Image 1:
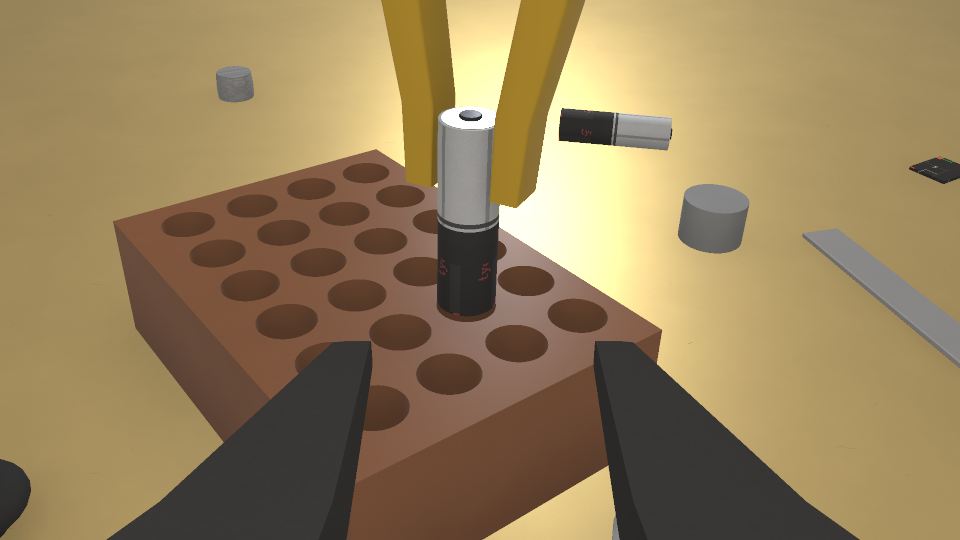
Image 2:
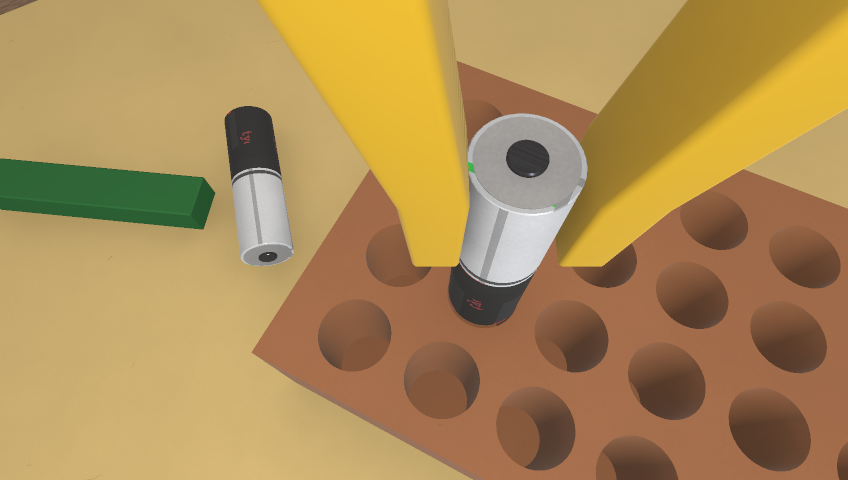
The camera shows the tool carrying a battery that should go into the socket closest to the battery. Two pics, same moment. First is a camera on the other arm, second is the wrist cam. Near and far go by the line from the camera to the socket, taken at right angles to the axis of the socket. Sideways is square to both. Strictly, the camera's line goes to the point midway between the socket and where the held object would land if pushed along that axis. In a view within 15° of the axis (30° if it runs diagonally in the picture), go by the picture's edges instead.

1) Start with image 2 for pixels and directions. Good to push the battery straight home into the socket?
Yes. It's lined up and straight, so slide it straight in.
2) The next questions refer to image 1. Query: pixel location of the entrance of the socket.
x=466, y=305
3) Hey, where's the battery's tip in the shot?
x=466, y=300
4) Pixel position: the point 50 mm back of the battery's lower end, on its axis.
x=469, y=174
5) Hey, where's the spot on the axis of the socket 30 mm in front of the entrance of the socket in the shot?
x=467, y=232
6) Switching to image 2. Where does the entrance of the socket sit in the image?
x=482, y=293
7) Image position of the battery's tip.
x=483, y=291
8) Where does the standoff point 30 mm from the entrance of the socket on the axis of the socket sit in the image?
x=495, y=255
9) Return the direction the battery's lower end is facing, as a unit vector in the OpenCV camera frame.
[0.00, 0.42, 0.91]
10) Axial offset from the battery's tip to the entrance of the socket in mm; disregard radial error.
2.0 mm
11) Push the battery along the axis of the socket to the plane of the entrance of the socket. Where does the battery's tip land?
x=482, y=293
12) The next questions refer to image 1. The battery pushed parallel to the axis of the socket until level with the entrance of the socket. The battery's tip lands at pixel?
x=466, y=305
